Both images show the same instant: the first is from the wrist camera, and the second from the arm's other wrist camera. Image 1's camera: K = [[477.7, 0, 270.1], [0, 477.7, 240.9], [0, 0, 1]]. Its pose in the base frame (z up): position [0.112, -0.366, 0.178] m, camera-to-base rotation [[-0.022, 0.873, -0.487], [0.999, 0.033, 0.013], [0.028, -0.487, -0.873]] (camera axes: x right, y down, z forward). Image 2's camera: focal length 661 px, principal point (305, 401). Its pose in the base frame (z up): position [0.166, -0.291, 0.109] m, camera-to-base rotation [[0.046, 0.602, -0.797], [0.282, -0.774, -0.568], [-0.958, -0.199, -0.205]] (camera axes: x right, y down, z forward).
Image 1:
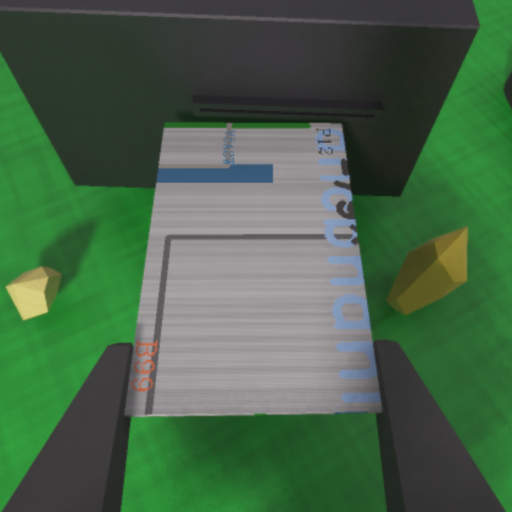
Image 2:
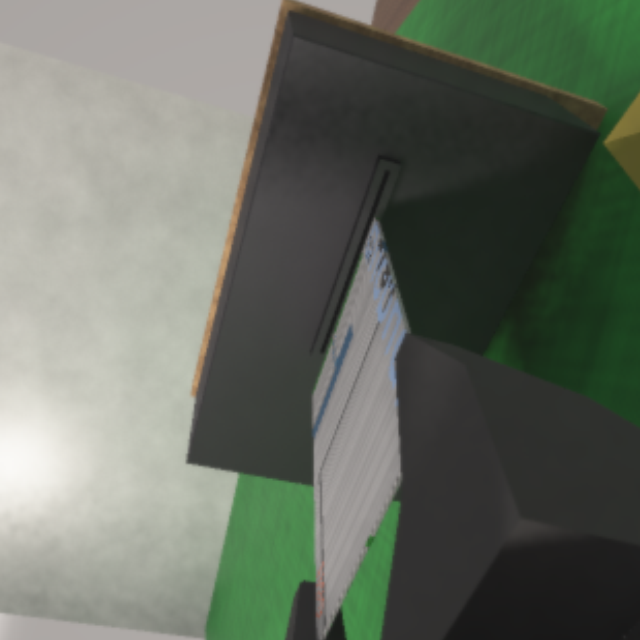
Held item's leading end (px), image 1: (253, 123)
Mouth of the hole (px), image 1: (287, 113)
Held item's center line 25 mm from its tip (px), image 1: (253, 187)
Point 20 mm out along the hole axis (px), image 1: (287, 164)
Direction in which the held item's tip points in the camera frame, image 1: [-0.02, -0.84, 0.54]
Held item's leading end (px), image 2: (342, 311)
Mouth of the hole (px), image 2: (352, 269)
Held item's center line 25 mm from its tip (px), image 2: (347, 357)
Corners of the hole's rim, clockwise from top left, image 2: (384, 174), (388, 175), (325, 350), (320, 349)
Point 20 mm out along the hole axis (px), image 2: (360, 306)
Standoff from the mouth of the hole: 5 mm
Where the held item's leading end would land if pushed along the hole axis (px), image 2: (341, 303)
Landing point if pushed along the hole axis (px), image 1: (254, 112)
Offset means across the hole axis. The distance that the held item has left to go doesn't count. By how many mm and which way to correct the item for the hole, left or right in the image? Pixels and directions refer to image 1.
10 mm right
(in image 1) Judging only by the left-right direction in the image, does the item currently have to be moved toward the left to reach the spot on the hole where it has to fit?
No
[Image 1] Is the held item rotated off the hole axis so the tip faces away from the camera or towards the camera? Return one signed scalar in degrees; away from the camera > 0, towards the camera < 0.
3
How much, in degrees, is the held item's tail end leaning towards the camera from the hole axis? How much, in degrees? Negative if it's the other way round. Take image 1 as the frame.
3
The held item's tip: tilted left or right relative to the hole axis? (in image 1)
Left
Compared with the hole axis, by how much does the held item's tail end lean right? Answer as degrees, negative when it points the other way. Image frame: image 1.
2
